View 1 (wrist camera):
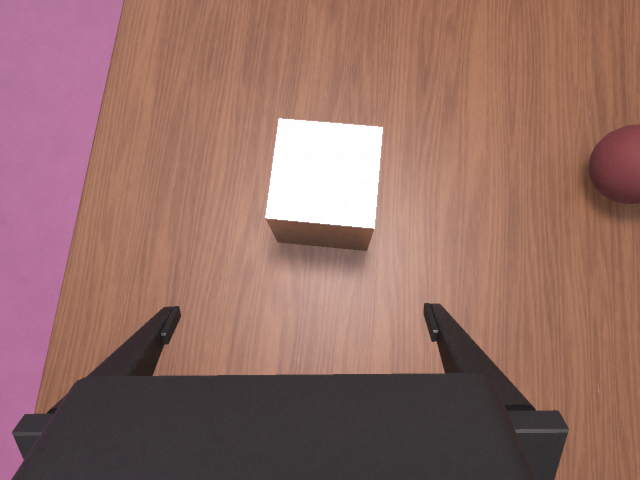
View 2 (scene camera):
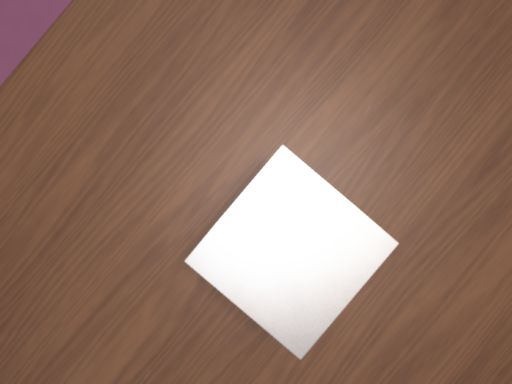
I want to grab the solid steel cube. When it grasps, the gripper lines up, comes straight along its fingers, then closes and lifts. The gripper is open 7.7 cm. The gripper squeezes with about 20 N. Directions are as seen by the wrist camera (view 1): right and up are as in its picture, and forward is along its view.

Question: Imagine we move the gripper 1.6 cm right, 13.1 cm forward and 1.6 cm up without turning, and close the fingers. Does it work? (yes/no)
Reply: no
